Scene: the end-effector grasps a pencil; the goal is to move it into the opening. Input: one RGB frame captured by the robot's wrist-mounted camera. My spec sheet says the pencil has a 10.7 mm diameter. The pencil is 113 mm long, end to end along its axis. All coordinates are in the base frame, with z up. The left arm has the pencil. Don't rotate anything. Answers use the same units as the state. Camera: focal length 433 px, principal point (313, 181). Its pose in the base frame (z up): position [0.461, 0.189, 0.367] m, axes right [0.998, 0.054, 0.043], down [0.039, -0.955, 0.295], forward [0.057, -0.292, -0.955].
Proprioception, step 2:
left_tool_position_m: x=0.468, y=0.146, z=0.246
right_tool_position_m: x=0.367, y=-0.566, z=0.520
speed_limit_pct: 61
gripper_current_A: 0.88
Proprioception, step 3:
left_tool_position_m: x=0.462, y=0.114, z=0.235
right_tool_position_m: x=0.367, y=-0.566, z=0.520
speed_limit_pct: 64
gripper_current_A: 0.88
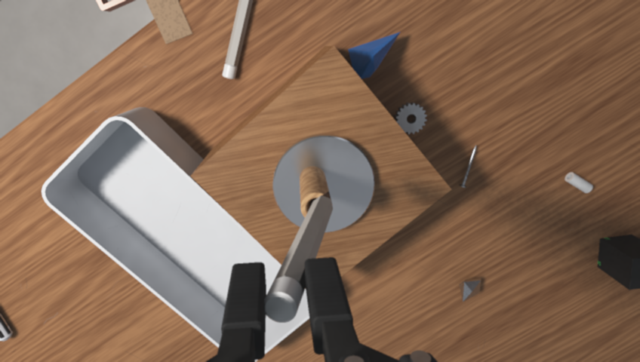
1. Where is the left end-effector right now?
x=0.462, y=0.114, z=0.235
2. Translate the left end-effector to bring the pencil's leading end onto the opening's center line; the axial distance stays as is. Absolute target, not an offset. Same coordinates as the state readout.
x=0.457, y=0.102, z=0.235
